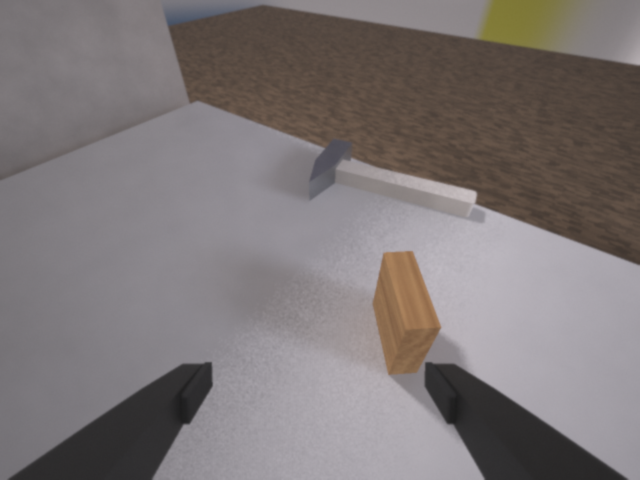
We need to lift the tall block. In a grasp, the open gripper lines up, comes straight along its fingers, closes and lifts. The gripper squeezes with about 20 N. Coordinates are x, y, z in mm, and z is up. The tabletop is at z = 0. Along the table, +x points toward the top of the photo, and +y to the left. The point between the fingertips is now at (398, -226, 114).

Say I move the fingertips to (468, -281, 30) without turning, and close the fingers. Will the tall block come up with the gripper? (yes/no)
yes
